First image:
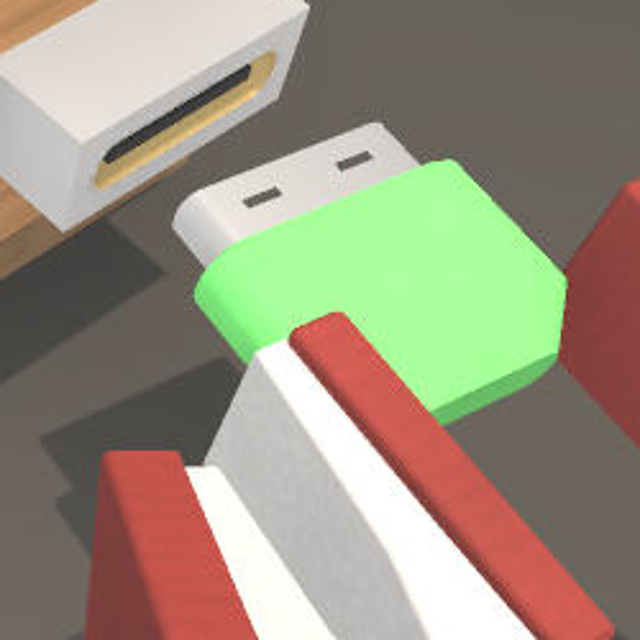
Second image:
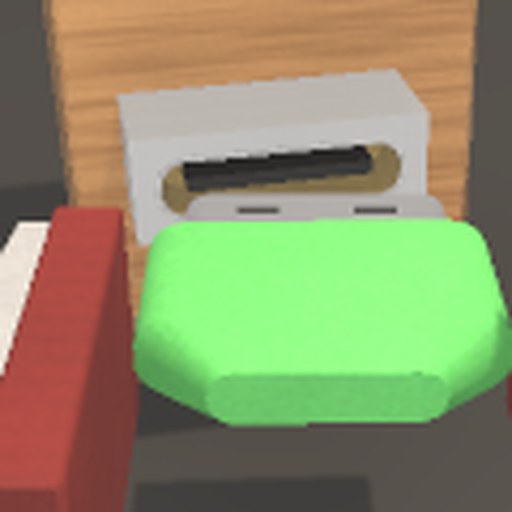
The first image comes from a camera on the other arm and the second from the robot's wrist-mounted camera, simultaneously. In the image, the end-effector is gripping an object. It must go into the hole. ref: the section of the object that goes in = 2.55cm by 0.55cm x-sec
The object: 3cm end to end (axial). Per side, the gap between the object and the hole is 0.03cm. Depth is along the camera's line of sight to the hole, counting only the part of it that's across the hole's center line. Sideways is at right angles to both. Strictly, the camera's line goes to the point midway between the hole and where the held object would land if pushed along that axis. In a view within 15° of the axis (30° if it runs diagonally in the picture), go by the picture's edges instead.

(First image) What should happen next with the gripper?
Swing the object's tail end 8° toward the top of the picture and 7° to the far side, pivoting on its leading end. Move the object 1.3 mm toward the bottom of the picture. Then guide it straight in.
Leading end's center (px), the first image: [277, 174]
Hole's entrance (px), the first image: [187, 119]
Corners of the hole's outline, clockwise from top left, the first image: [99, 153], [282, 42], [266, 88], [89, 197]
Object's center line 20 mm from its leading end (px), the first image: [403, 317]
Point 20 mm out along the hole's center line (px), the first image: [332, 237]
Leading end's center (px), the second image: [315, 218]
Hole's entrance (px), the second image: [283, 179]
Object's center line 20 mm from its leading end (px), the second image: [322, 326]
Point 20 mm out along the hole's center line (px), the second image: [323, 267]
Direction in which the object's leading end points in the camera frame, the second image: [-0.03, -0.54, 0.84]
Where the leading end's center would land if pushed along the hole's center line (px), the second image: [292, 171]
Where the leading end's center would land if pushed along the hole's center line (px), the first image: [196, 108]
